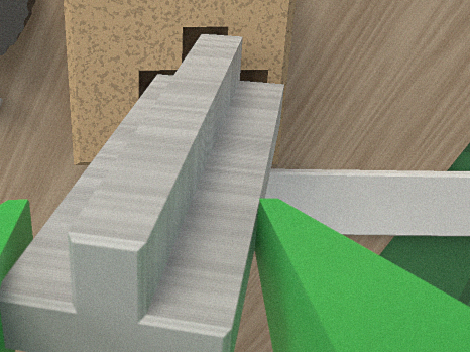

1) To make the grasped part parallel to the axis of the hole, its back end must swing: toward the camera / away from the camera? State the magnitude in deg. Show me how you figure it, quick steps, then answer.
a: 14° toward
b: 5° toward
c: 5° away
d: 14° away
Tip at [219, 96]
50 mm back along its center line: [174, 196]
If it were straight, that would be at [249, 205]
The difference has a component of 22.0 px toward the camera
At about 5.13 px/mm, that's 22.0 / 5.13 = 4.3 mm
Its back end leans asin(4.3 / 50) = 5° that way, so its tip points away from the camera
Answer: c
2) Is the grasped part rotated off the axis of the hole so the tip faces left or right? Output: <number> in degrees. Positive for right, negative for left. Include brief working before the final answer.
Tip at [219, 96]
50 mm back along its center line: [174, 196]
If it were straight, that would be at [249, 205]
The difference has a component of 70.8 px left
At about 5.97 px/mm, that's 70.8 / 5.97 = 11.9 mm
Its back end leans asin(11.9 / 50) = 14° that way, so its tip points right
Answer: 14
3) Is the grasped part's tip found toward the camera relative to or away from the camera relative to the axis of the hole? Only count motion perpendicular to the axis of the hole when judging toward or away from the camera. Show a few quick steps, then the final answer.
Tip at [219, 96], hole at [202, 90]
Gap along the axis ≈ 3.7 mm
Pushed straight in, it lands at [217, 91]
Its miss has a component of 4.3 px away from the camera
Scale that way ≈ 3.96 px/mm
Offset = 4.3 / 3.96 = 1.1 mm
Answer: away
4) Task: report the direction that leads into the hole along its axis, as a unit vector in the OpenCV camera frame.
[-0.01, -0.50, 0.87]
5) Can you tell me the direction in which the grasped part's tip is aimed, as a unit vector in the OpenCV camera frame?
[0.24, -0.47, 0.85]
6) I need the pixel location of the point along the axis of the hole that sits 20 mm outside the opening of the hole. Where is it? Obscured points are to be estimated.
[210, 124]
